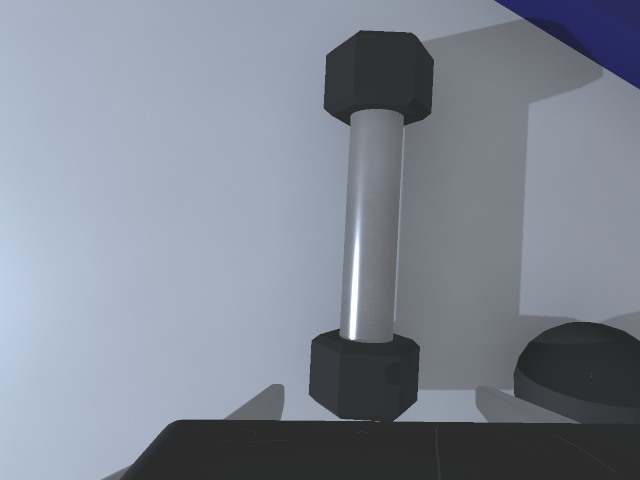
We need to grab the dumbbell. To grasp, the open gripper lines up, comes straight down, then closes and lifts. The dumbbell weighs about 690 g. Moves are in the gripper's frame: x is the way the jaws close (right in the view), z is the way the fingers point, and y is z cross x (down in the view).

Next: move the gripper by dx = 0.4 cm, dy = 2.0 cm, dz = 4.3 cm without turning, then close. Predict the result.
It slips out as the fingers close.

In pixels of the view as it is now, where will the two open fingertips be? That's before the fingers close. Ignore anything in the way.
(301, 405) and (451, 407)

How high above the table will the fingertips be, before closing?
1.8 cm
